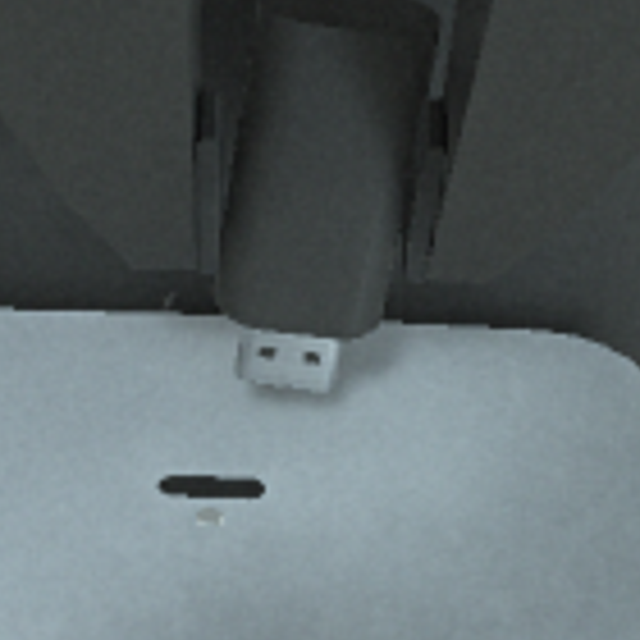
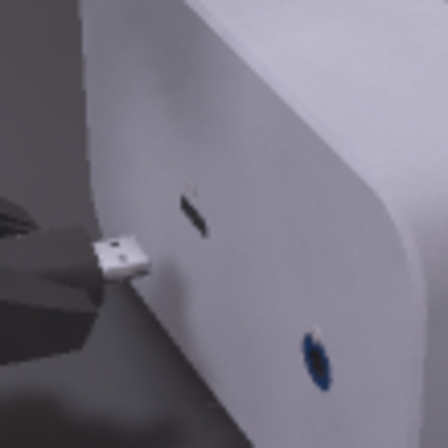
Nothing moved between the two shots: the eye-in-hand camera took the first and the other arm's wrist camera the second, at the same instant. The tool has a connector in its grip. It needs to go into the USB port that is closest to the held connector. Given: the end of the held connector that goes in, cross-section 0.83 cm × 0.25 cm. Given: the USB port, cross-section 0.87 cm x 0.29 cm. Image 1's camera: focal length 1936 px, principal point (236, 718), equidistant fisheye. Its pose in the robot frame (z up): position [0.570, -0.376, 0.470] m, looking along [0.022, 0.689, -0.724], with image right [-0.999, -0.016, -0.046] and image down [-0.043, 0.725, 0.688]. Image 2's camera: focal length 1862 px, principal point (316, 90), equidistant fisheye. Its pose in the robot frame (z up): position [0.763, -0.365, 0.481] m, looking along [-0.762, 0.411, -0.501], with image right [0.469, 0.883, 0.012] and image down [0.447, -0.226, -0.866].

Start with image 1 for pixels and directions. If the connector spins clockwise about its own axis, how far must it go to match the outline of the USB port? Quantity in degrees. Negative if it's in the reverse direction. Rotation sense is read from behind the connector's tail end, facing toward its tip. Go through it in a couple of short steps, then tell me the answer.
Across its tip, its midline runs from (234, 374) to (333, 386)
Matched to the USB port, that would run from (234, 373) to (333, 387)
So it's rolled about 1° anticlockwise
Answer: 1

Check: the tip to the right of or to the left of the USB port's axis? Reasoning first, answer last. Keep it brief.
Tip at (283, 380), USB port at (212, 487)
Gap along the axis ≈ 5.4 mm
Pushed straight in, it lands at (281, 433)
Its miss has a component of 68.5 px to the right
Scale that way ≈ 12.17 px/mm
Offset = 68.5 / 12.17 = 5.6 mm
Answer: right

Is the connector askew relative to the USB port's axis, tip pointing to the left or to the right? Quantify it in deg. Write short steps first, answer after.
Tip at (283, 380)
30 mm back along its center line: (343, 50)
If it were straight, that would be at (295, 45)
The difference has a component of 47.4 px to the right
At about 13.58 px/mm, that's 47.4 / 13.58 = 3.5 mm
Its tail end leans asin(3.5 / 30) = 7° that way, so its tip points to the left
Answer: 7° left

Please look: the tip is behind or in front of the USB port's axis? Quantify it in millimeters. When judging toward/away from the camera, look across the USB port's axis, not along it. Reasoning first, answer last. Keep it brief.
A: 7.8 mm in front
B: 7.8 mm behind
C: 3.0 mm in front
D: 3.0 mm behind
Image 1: tip at (283, 380), USB port at (212, 487)
Image 2: tip at (142, 254), USB port at (193, 216)
Let g be the gap along the axis, d the offset away from image 1's camera, and s the offset to the right in image 1
s ≈ 5.6 mm
In image 1 it looks 8.9 mm out along the axis: 0.8 g + 0.6 d - 0.01 s = 8.9
In image 2 it looks 3.2 mm across the axis (down is positive): 0.82 d - 0.57 s = 3.2
Solving: g = 5.3 mm, d = 7.8 mm
Answer: B
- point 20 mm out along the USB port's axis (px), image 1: (214, 273)
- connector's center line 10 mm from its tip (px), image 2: (71, 268)
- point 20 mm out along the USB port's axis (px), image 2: (52, 254)
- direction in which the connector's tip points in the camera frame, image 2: [0.93, -0.17, 0.32]
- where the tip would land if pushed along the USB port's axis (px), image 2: (178, 244)

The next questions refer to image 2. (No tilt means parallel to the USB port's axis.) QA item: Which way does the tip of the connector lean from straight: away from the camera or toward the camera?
The tip leans 5° toward the camera.

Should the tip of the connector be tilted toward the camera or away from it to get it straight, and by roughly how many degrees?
Away from the camera, 5°
